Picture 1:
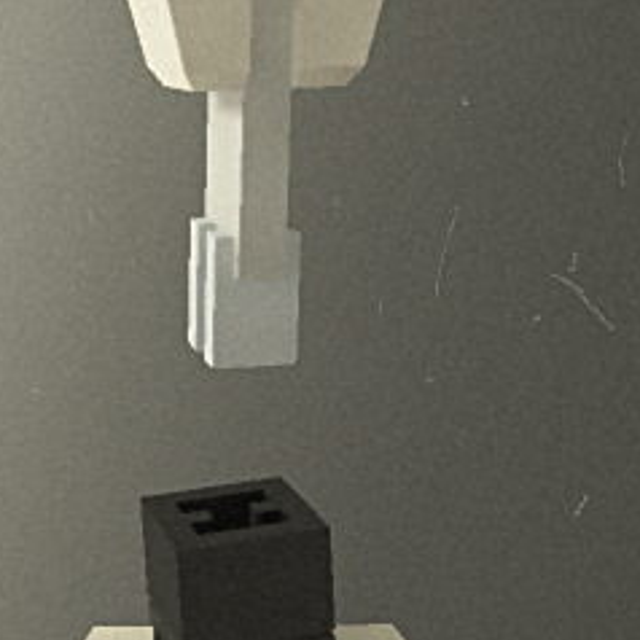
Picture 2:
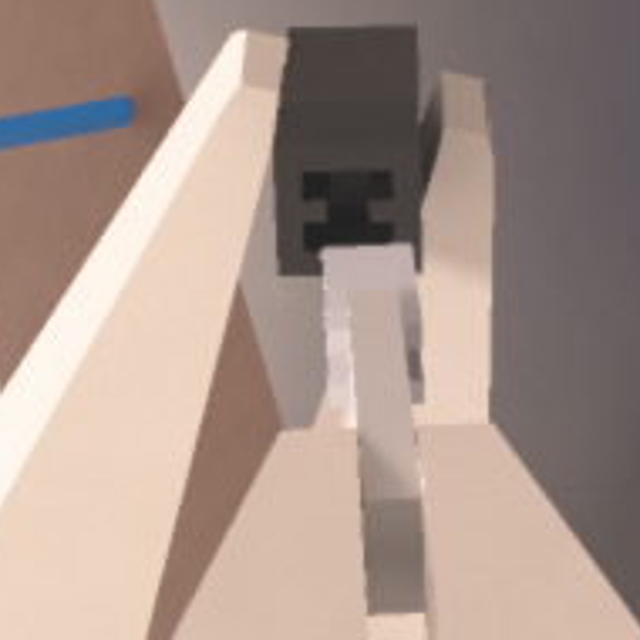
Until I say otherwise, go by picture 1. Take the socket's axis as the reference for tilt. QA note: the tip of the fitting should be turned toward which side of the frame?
Right
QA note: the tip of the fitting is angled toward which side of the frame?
Left
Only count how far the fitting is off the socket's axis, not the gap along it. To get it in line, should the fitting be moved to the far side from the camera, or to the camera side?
To the camera side, 1 mm.
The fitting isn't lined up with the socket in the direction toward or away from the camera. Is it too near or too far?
Too far
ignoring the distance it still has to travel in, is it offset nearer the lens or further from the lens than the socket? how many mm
further from the lens, 1 mm
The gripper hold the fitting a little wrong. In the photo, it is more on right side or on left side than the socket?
Right side
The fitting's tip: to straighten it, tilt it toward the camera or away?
Toward, by 1.8°.
